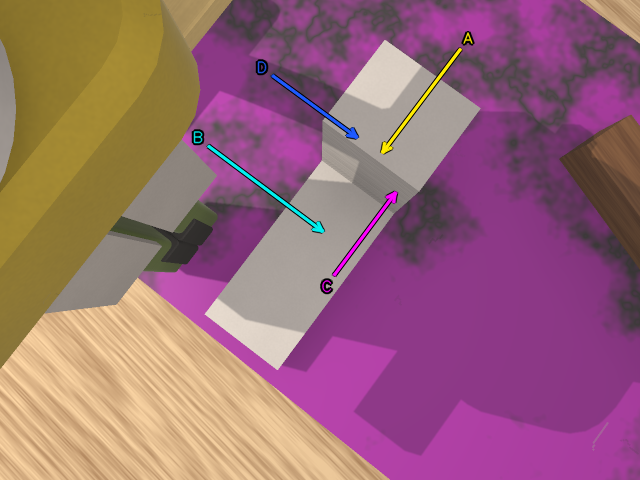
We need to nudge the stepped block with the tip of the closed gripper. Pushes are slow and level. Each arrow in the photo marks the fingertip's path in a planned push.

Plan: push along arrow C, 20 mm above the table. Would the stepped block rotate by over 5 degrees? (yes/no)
yes
